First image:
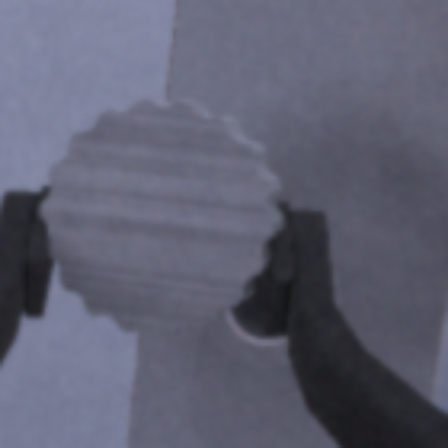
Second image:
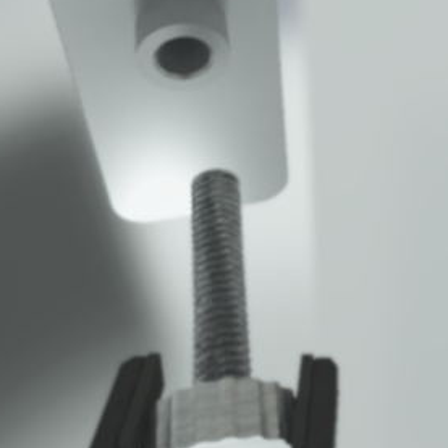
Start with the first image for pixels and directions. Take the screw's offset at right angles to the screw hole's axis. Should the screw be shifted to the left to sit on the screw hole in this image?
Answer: No

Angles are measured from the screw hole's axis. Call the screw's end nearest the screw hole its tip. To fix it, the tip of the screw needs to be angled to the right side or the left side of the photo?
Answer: It needs to be angled to the right side.

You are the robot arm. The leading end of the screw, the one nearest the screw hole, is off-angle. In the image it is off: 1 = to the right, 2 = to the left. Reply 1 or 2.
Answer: 2

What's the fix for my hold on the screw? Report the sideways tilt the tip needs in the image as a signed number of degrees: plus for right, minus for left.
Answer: 2°

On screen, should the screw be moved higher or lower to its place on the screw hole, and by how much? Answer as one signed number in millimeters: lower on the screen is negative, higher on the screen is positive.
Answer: -13.2 mm

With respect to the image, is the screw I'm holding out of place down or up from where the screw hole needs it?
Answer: up
